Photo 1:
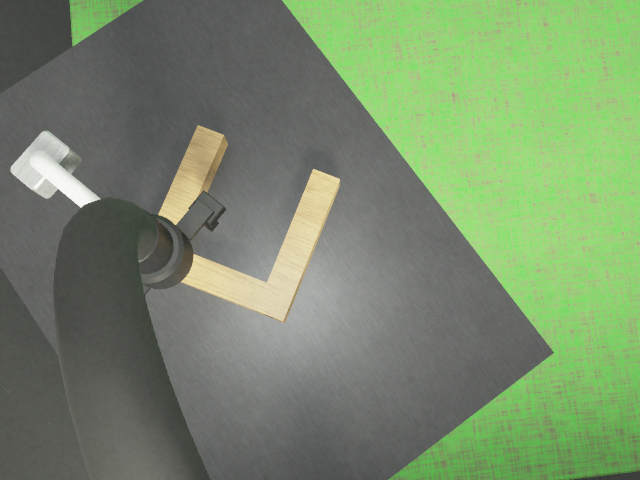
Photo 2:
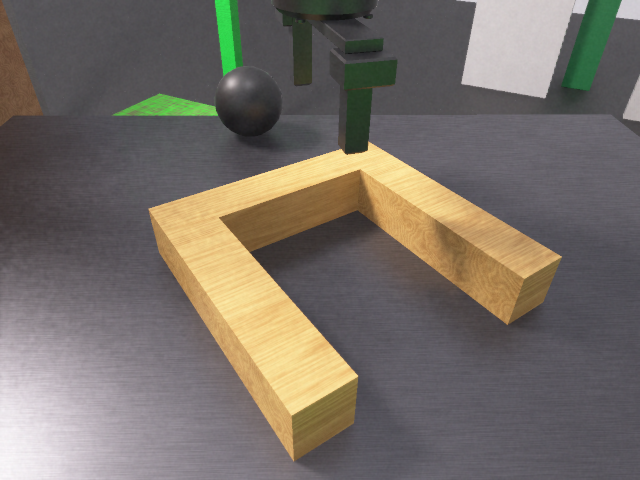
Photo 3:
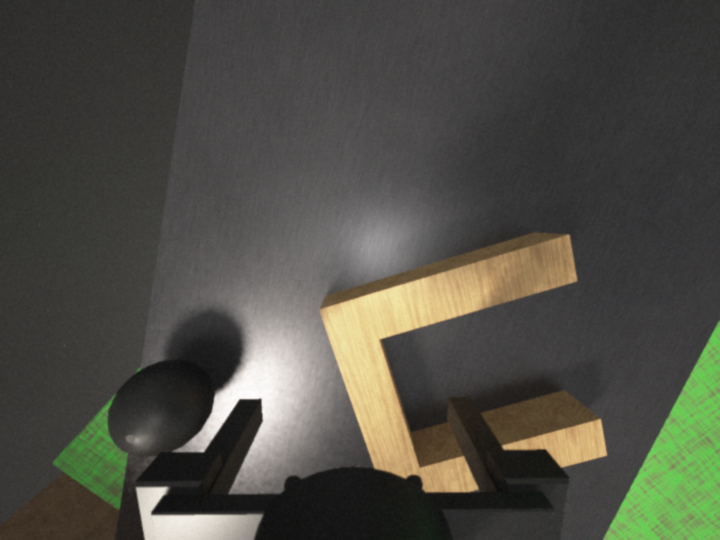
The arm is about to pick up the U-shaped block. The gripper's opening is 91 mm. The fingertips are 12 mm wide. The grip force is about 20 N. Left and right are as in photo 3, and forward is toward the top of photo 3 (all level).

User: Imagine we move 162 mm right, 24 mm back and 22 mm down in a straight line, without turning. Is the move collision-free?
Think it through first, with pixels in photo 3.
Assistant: Path of the gripper's tip: [355, 406] to [624, 415]
Height above the table: 64 mm to 42 mm
Nothing is in the way.
Answer: Yes.
